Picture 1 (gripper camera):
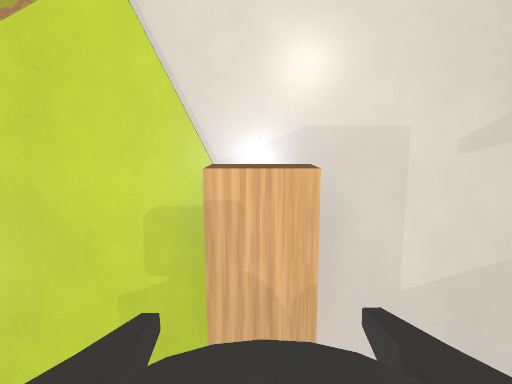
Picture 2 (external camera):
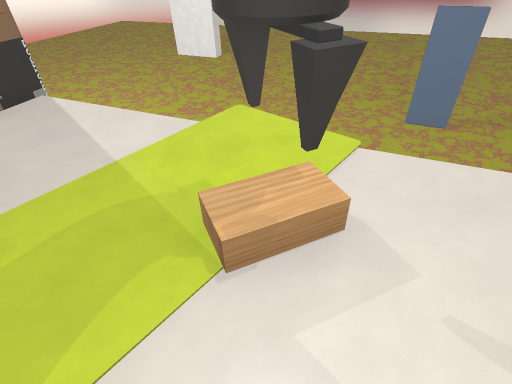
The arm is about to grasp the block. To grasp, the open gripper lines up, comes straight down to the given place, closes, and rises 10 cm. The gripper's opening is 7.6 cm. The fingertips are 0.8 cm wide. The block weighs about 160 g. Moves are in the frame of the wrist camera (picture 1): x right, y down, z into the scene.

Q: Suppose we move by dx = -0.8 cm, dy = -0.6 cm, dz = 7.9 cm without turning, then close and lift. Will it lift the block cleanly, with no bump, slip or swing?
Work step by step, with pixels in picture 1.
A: Open fingertips: (183, 261) and (307, 258)
Their height above the table: 2.1 cm
Way in: a finger hits the block at (311, 263).
Answer: No.

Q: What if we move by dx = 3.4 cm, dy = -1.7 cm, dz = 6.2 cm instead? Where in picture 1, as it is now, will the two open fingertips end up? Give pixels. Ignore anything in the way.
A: (251, 248) and (386, 244)

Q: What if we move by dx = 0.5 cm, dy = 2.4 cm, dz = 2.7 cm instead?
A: (186, 350) and (353, 346)
